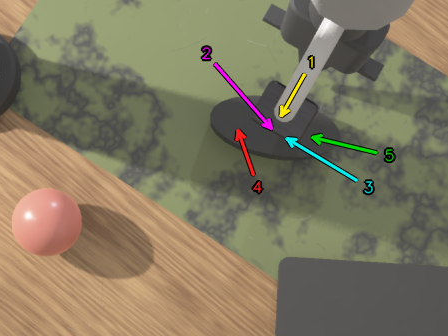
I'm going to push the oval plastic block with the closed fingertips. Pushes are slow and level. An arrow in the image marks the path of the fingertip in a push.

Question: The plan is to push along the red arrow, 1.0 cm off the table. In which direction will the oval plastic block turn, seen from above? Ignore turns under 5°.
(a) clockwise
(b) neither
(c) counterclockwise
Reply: a
